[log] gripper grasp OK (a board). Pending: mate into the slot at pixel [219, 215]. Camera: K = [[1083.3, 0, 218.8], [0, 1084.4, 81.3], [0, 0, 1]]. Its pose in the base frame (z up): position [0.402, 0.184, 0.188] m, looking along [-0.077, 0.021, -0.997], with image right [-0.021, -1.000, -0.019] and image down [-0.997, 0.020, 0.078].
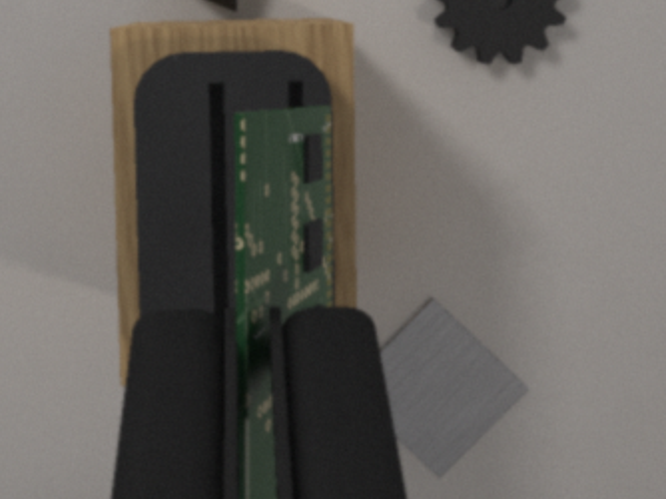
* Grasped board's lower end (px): (328, 294)
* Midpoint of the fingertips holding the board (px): (253, 331)
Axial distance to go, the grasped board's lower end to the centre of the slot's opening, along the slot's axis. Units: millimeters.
Can't tell exactly from nearly end-on: about 62 to 91 mm. A side view would help.
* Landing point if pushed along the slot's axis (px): (300, 200)
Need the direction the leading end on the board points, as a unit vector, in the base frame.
[-0.08, -0.32, -0.94]
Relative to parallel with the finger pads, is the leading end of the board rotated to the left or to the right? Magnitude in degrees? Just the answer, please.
19° right
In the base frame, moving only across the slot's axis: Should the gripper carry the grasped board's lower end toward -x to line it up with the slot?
Yes
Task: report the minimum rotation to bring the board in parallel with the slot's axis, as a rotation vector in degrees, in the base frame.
[19, -5, 0]
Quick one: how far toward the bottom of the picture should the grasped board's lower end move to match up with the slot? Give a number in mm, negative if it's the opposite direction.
3.8
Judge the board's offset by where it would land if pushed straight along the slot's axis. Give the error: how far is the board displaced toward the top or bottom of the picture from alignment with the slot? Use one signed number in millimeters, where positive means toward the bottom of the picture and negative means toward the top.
-3.8 mm
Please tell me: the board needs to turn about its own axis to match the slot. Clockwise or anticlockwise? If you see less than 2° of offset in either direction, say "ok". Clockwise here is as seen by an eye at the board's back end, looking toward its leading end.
ok
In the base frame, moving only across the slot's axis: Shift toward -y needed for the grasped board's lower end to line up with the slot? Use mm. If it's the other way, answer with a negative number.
-20.6
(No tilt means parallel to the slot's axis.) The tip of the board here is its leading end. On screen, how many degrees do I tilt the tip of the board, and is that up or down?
4°, up
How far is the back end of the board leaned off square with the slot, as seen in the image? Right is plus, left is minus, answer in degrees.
-19°
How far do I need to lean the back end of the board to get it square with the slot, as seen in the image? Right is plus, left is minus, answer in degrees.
19°
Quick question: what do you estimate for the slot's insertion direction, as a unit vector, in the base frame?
[0.00, 0.00, -1.00]
